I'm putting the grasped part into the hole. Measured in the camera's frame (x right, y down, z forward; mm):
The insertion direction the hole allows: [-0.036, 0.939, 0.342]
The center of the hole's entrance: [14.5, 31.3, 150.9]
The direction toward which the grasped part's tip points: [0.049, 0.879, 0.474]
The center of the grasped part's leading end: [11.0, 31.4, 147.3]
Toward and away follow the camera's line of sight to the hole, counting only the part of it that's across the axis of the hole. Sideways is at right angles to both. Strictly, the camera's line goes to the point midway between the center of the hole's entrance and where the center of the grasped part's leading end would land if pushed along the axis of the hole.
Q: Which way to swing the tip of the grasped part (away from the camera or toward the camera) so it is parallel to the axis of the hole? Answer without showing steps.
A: Toward
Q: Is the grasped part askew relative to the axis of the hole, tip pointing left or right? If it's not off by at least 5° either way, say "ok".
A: ok
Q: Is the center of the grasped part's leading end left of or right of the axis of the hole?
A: Left
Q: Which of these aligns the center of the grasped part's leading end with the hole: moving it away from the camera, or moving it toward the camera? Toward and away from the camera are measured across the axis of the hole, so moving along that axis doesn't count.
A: Away
